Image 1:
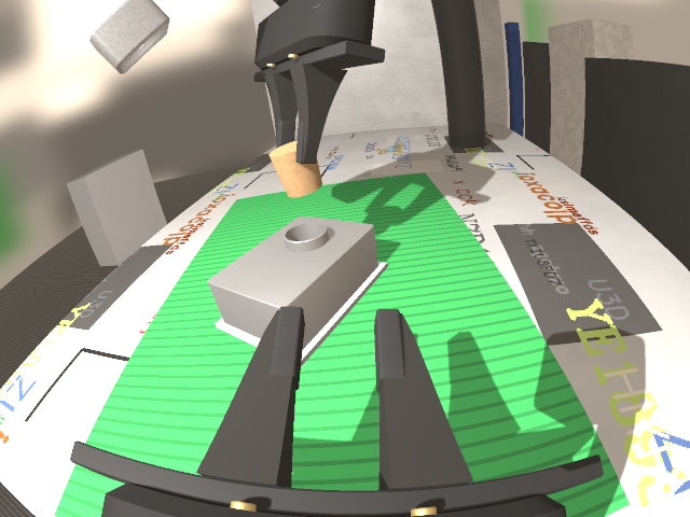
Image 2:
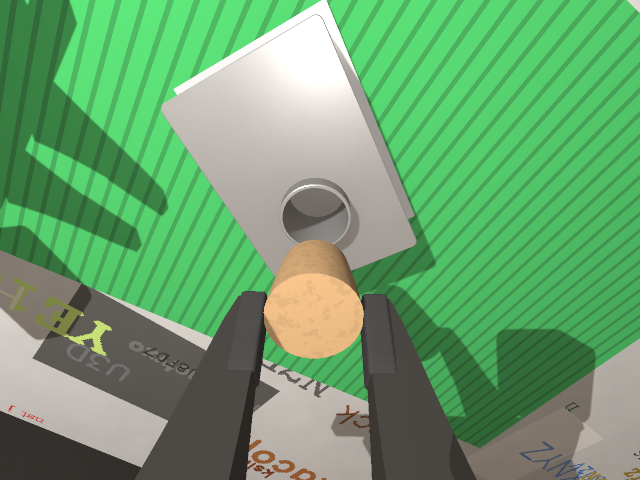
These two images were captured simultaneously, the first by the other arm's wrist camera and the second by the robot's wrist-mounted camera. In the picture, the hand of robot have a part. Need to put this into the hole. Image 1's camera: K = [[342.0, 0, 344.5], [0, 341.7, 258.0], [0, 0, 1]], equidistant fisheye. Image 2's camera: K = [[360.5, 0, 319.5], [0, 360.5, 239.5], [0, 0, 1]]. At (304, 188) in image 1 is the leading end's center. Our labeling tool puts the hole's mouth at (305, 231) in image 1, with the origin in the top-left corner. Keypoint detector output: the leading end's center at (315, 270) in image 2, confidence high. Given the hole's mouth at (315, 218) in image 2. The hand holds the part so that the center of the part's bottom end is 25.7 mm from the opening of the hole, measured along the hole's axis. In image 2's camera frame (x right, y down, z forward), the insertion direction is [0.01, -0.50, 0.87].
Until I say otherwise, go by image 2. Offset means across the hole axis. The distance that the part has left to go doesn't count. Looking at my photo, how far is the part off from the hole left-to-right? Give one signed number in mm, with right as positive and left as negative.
+0.7 mm

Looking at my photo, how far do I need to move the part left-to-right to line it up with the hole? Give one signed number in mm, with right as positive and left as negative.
-0.7 mm

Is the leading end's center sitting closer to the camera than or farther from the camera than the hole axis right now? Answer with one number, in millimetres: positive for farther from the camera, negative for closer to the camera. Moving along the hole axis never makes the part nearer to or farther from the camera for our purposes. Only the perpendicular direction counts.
5.6

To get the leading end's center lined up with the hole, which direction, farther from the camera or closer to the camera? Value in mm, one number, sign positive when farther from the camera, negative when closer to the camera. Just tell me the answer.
-5.6

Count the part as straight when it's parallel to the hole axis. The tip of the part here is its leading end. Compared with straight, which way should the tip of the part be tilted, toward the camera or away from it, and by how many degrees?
Toward the camera, 8°
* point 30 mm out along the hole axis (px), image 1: (295, 184)
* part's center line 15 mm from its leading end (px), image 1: (296, 165)
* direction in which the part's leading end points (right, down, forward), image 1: [0.26, 0.80, 0.54]
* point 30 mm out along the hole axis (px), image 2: (313, 263)
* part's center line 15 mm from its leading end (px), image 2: (314, 294)
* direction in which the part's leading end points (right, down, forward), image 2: [0.00, -0.37, 0.93]
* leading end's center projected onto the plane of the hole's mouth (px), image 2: (316, 232)
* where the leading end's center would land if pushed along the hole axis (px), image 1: (312, 228)
